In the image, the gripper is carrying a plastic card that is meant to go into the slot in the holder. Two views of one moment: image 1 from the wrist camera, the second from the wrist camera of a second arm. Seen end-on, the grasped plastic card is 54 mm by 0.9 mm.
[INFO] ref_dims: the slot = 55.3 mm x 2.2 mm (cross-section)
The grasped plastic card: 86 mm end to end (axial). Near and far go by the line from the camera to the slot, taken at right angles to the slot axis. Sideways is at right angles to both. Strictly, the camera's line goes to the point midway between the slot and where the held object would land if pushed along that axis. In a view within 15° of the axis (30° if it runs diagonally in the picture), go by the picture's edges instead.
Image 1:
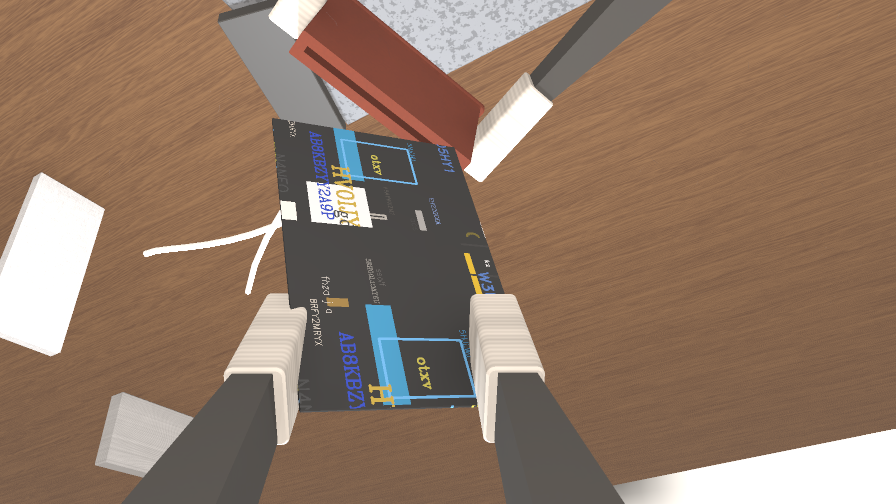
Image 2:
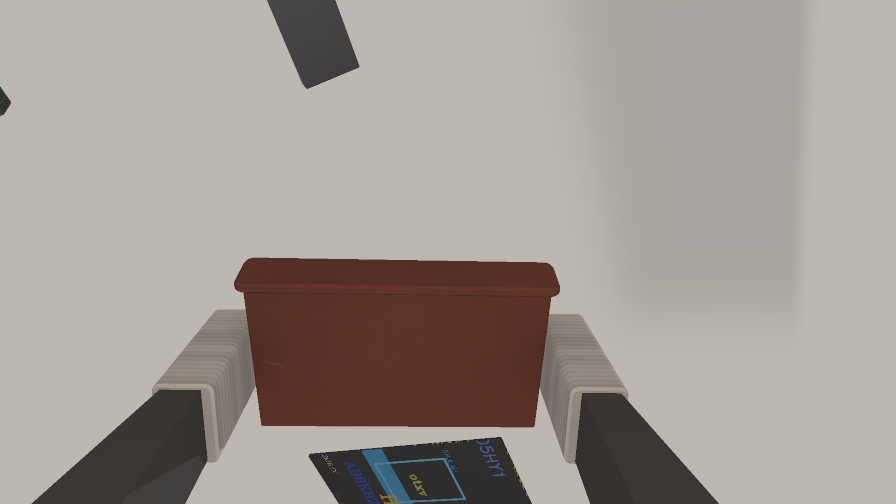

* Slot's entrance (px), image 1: [383, 109]
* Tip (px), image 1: [368, 134]
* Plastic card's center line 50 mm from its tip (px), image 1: [400, 271]
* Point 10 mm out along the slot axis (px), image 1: [376, 125]
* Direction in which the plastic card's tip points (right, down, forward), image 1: [-0.22, -0.77, 0.60]
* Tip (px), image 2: [398, 446]
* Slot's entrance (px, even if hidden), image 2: [399, 413]
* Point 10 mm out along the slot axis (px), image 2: [399, 445]
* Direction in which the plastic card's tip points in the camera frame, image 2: [-0.36, -0.83, -0.41]
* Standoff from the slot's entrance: 12.7 mm
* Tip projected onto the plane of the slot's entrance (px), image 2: [397, 406]
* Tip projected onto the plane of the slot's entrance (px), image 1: [377, 113]
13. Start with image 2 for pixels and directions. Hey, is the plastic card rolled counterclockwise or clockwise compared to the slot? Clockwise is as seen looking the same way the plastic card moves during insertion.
Counterclockwise
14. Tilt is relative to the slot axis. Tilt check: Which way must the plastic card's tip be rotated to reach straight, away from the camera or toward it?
The tip must be rotated 3.7° toward the camera.
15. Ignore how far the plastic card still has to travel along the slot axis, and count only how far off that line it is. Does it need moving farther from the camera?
No.
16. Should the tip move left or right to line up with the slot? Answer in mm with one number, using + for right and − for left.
0.4
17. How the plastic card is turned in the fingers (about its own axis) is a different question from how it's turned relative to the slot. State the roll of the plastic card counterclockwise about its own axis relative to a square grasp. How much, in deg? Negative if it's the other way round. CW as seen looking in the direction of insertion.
-19.6
